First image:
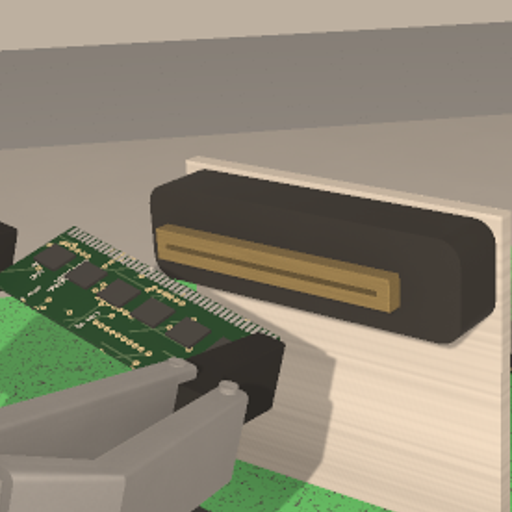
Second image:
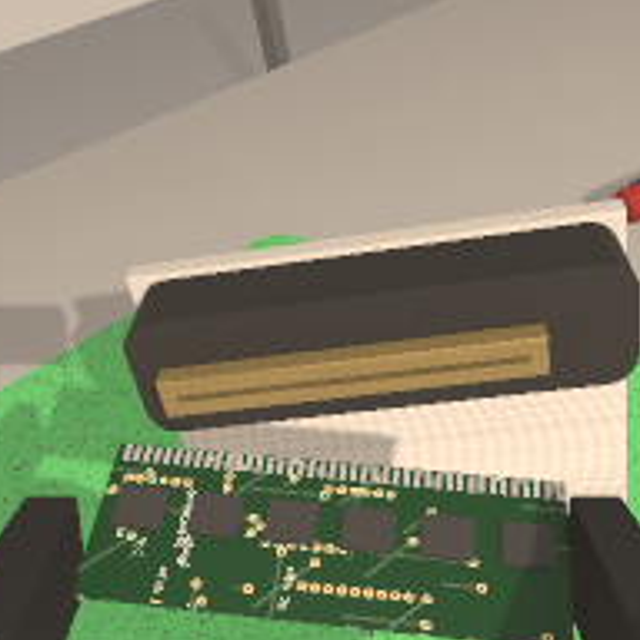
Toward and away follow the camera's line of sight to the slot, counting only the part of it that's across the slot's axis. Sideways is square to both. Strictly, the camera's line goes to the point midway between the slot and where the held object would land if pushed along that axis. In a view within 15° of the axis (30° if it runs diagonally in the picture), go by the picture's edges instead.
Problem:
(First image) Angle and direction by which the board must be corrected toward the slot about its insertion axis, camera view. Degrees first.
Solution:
10° counterclockwise

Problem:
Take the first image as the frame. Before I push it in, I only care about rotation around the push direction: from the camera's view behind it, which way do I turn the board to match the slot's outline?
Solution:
Counterclockwise

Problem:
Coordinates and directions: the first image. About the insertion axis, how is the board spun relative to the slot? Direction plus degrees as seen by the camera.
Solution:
CW 10°

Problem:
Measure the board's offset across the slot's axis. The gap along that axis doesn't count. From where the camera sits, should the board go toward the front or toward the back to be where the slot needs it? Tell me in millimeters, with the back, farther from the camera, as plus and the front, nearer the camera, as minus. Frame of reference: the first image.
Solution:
+7 mm

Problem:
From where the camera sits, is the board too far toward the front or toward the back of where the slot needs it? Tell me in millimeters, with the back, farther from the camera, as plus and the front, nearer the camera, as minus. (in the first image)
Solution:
-7 mm

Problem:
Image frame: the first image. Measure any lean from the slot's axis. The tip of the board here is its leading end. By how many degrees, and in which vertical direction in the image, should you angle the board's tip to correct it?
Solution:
9° down

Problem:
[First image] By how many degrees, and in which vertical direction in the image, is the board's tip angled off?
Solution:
9° up

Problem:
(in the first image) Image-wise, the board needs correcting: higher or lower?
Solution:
Lower

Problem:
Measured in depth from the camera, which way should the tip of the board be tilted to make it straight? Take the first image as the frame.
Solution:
Away from the camera

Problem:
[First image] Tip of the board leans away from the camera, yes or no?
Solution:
No
